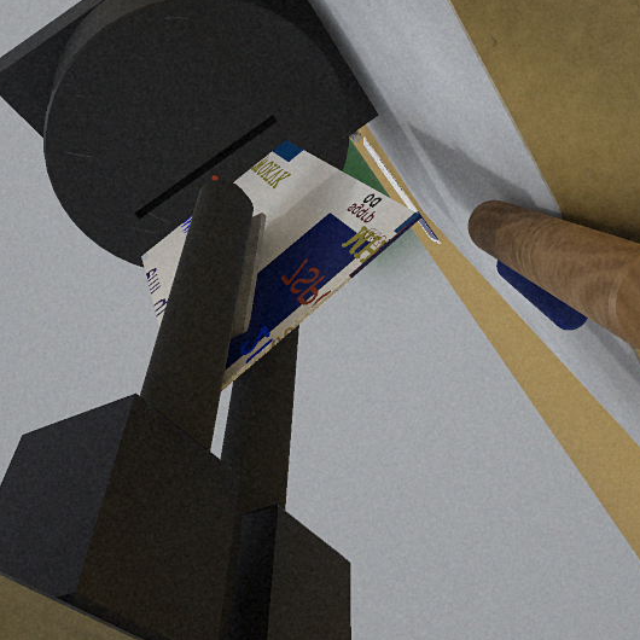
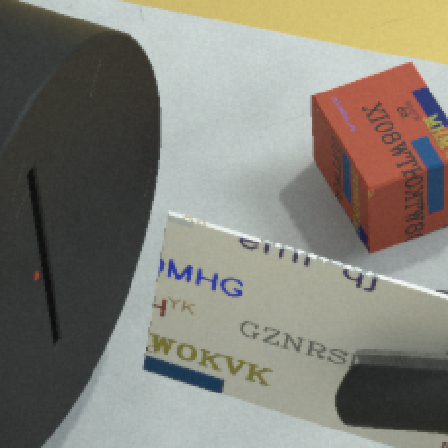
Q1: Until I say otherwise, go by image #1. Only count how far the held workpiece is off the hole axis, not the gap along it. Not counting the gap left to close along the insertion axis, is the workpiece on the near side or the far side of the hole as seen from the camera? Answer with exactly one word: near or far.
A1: near
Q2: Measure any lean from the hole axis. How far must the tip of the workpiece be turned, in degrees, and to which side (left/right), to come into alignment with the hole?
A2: 6 degrees, right
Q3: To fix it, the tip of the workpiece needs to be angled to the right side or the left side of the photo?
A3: It needs to be angled to the right side.
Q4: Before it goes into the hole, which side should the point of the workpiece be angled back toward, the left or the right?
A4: It should be angled back toward the right.
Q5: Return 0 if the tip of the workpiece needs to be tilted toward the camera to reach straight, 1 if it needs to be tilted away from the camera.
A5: 0
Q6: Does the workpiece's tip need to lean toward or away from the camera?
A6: It needs to lean toward the camera.
